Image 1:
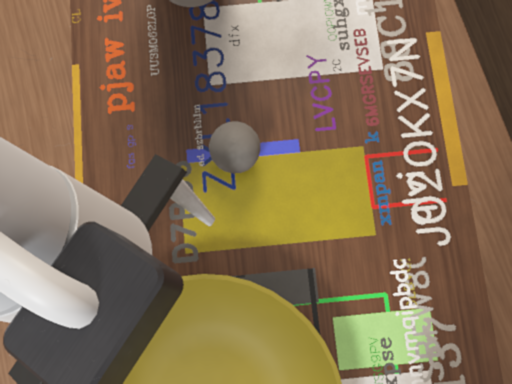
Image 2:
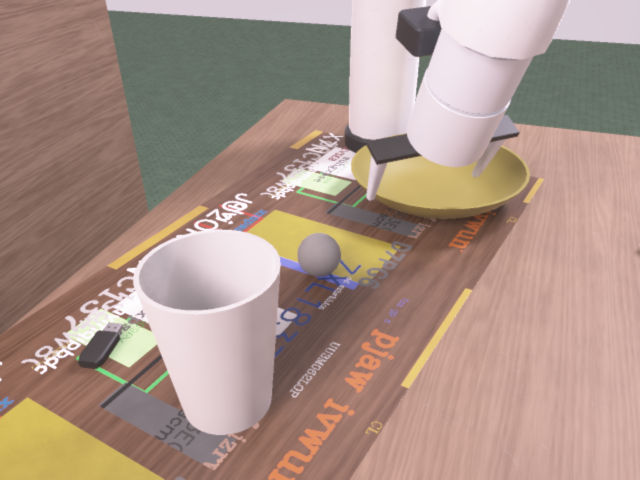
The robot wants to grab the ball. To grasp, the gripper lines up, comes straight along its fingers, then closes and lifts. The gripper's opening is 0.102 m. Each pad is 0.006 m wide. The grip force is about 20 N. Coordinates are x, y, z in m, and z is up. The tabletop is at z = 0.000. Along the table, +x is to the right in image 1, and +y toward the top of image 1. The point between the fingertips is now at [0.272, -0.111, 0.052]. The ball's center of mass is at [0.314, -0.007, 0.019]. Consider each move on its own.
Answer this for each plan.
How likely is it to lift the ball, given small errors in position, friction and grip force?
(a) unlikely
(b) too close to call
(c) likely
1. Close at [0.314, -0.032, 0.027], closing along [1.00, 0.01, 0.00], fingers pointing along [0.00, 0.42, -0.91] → a
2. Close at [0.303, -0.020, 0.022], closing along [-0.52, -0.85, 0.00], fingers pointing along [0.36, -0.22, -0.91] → b
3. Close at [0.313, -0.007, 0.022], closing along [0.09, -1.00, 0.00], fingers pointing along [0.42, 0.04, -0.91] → c
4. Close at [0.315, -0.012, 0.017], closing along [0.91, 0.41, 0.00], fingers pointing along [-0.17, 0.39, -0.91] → c
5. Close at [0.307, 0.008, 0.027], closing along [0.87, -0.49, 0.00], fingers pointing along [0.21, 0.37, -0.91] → a
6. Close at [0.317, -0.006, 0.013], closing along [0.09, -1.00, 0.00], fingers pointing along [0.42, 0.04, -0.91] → c
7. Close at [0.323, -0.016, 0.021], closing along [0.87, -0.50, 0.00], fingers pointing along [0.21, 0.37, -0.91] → c
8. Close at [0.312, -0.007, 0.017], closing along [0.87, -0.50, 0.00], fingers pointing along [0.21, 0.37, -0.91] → c
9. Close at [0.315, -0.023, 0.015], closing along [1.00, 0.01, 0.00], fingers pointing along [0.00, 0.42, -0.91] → a
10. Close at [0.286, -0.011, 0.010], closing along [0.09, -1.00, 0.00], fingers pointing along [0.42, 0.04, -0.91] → a
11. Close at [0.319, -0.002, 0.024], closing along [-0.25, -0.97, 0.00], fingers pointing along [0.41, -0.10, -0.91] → c
